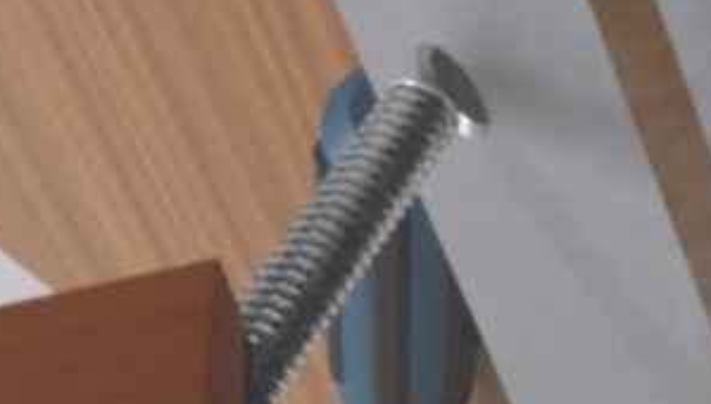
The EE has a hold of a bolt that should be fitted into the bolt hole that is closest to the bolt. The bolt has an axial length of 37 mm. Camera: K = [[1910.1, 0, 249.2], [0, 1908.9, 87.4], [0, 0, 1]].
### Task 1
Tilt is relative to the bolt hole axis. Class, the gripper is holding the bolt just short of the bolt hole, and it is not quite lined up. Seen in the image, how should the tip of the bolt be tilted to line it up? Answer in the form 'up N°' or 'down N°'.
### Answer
down 19°
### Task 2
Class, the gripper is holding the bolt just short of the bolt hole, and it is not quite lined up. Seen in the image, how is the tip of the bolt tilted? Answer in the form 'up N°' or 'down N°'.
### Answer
up 19°
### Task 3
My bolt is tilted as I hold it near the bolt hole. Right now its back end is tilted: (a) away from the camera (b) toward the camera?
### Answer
b
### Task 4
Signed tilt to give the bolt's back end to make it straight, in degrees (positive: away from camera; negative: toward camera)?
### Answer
+8°
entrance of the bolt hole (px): (451, 92)
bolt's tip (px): (426, 104)
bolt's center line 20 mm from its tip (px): (274, 327)
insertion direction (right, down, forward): [0.80, -0.52, 0.31]
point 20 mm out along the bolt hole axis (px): (225, 246)
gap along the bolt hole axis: 2 mm
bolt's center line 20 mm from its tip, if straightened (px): (196, 262)
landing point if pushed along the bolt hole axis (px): (453, 86)
